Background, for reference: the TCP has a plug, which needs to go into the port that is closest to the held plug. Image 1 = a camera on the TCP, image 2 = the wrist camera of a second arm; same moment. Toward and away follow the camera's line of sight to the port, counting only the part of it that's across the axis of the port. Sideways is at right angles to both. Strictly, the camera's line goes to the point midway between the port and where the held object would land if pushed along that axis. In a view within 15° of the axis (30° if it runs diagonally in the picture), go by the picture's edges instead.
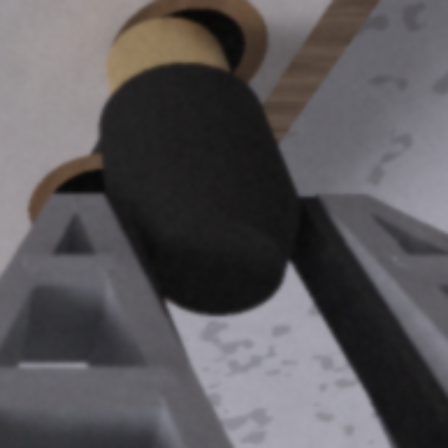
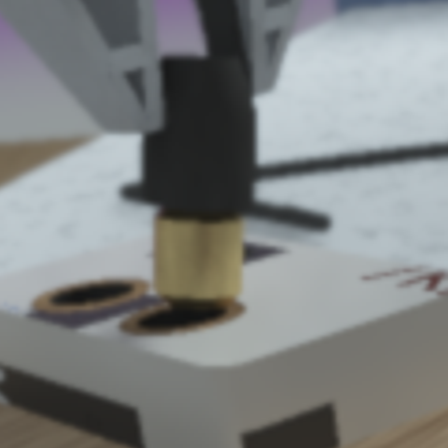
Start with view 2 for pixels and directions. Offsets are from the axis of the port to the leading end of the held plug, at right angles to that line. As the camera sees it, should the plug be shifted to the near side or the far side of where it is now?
the near side

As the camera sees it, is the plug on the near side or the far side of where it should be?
the far side

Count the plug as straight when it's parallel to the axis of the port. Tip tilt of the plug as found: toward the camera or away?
As found, the tip is tilted 5° toward the camera.

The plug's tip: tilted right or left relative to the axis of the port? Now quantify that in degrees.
Left, 10°

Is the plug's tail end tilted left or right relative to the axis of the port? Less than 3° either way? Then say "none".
Right

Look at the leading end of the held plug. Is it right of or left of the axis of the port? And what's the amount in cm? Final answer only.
Right, 0.2 cm

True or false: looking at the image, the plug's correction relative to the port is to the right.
False

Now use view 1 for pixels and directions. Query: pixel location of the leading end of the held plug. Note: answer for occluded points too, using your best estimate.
(161, 57)

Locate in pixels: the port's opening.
(187, 54)

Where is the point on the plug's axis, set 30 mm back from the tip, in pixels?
(208, 236)

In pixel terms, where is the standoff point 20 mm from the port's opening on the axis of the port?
(254, 173)

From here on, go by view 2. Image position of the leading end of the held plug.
(197, 303)

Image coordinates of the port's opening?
(182, 316)

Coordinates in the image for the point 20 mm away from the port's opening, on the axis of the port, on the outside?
(158, 175)

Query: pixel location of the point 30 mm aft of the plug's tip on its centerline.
(200, 87)

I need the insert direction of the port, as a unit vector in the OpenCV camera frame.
[0.09, 0.94, 0.33]

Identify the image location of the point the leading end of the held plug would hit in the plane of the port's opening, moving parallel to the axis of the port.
(198, 310)

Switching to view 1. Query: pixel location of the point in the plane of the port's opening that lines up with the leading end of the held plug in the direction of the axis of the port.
(159, 53)

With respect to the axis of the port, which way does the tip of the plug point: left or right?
Right

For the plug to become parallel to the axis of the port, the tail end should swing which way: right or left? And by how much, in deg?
Right, 6°
